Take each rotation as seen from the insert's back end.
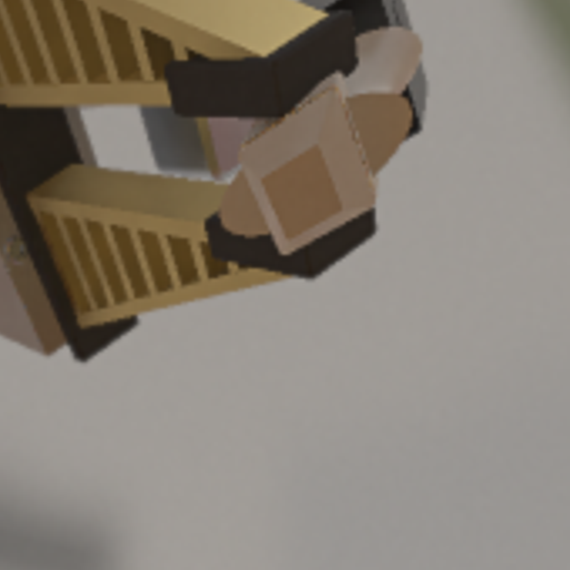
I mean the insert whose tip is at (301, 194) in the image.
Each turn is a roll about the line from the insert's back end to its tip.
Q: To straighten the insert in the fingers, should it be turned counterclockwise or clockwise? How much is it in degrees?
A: 13.8° counterclockwise
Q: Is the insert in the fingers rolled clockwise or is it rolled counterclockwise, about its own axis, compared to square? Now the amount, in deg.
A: 13.8° clockwise
